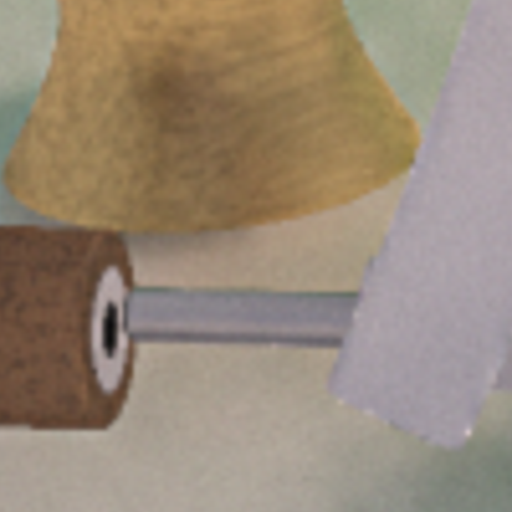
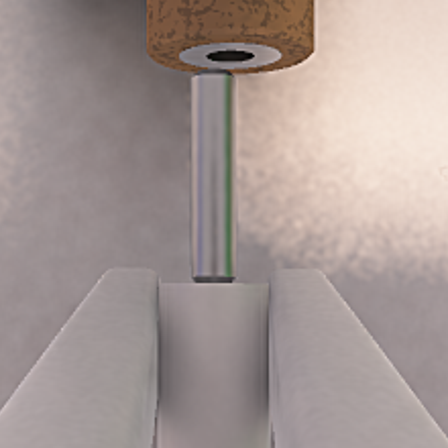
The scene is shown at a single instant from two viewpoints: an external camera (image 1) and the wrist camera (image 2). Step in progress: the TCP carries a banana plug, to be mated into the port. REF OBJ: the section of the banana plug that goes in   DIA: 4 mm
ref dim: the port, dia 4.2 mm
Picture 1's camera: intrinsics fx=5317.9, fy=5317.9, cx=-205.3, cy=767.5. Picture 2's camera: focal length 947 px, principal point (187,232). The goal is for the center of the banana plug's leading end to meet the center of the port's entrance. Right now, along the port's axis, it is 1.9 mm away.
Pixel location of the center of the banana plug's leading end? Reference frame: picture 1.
(127,314)
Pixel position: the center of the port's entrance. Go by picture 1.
(110,329)
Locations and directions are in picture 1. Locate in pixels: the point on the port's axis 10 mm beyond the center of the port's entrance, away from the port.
(244,333)
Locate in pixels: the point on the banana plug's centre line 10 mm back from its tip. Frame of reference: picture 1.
(262,318)
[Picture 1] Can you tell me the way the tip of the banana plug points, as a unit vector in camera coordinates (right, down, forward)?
[-0.94, -0.06, 0.34]
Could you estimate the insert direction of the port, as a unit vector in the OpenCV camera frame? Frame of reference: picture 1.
[-0.94, -0.05, 0.34]
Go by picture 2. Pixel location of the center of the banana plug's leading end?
(213,72)
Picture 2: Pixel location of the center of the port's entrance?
(230,55)
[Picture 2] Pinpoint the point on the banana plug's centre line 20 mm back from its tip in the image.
(213,307)
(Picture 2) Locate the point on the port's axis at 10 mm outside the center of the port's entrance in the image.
(230,169)
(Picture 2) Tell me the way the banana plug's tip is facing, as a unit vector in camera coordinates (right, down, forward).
[0.00, -1.00, 0.06]
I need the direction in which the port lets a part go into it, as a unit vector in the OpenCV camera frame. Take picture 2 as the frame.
[0.00, -1.00, 0.07]
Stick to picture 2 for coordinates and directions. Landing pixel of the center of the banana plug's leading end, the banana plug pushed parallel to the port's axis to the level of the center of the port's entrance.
(213,50)
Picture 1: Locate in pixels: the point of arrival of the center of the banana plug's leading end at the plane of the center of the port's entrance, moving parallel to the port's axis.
(102,313)
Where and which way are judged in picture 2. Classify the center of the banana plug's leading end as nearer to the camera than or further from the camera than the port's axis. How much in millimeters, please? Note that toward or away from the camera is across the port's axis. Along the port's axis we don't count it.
1.9 mm nearer
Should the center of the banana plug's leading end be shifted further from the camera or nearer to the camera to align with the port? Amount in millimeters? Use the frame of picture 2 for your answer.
1.9 mm further
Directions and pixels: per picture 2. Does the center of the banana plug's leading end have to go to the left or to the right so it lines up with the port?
right
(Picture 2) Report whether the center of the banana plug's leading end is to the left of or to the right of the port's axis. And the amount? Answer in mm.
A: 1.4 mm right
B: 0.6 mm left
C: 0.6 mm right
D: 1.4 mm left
D
